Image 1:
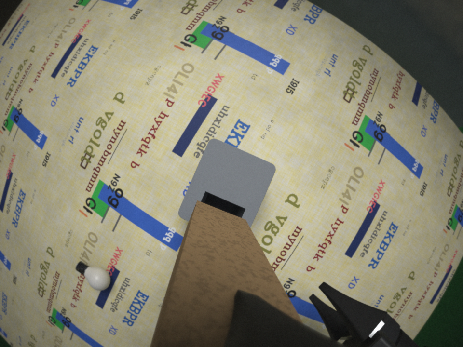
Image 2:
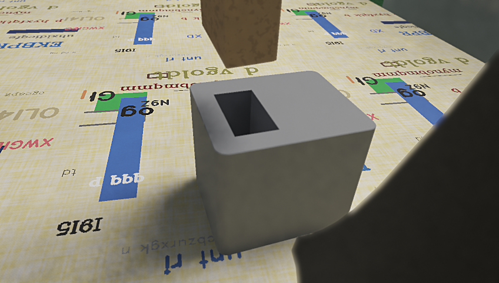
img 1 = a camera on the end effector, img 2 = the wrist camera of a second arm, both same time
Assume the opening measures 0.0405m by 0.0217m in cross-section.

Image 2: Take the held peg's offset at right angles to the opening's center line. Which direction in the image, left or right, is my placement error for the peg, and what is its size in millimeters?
Left, 4.3 mm
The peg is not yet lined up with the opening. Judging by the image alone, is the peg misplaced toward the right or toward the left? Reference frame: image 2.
Toward the left
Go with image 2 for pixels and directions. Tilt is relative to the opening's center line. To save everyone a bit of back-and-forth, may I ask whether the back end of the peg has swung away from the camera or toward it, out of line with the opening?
Toward
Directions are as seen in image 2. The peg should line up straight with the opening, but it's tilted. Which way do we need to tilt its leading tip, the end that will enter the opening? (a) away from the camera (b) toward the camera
b
